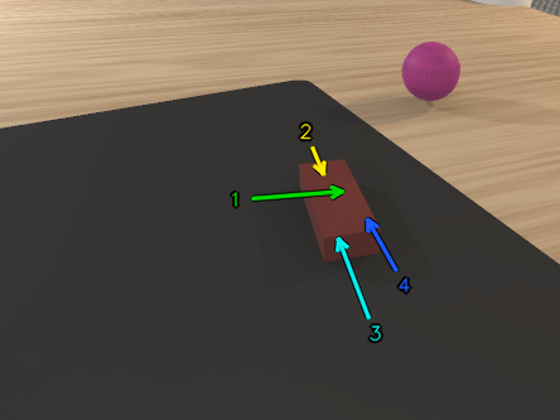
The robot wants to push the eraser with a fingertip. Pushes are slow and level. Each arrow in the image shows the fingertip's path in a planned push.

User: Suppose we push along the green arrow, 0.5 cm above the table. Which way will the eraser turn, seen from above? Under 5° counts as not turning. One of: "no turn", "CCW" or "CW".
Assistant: CW
